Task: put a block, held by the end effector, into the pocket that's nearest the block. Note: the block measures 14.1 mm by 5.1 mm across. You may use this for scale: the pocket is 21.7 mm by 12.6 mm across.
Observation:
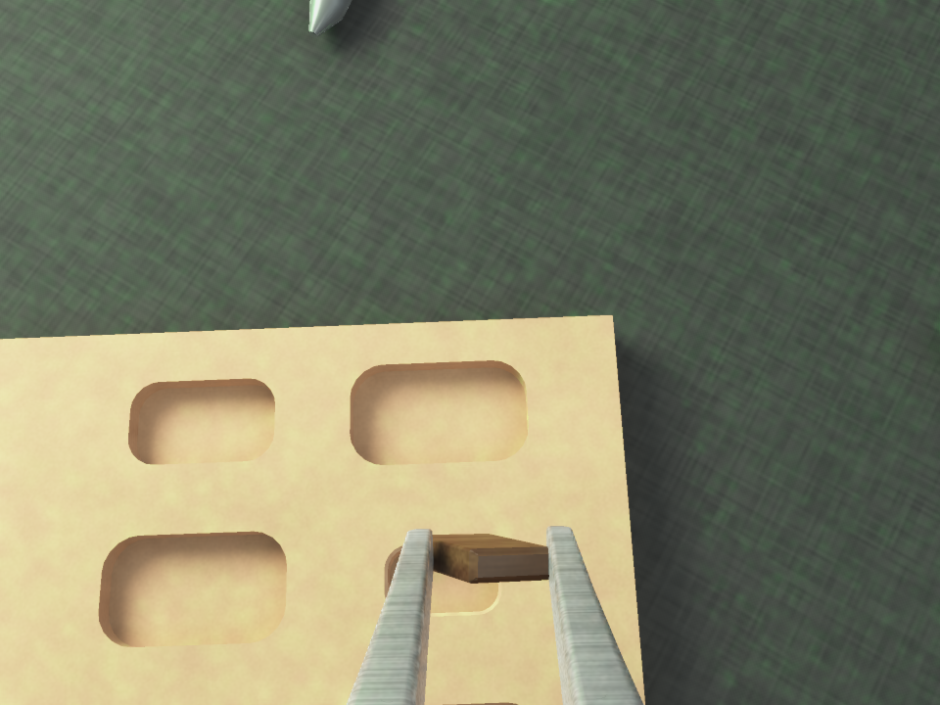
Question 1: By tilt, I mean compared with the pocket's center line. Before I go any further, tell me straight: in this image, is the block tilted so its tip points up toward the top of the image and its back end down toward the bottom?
Yes

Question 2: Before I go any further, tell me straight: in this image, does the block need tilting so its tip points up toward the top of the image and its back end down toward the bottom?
No

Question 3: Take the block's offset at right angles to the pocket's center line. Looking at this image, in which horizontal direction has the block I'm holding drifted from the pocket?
To the right.

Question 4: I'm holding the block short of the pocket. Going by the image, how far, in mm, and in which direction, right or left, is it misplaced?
2.8 mm, right

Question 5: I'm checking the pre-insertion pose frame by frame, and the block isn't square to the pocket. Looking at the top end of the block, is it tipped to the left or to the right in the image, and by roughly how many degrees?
To the right, about 28°

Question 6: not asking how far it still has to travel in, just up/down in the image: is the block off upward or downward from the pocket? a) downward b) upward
b
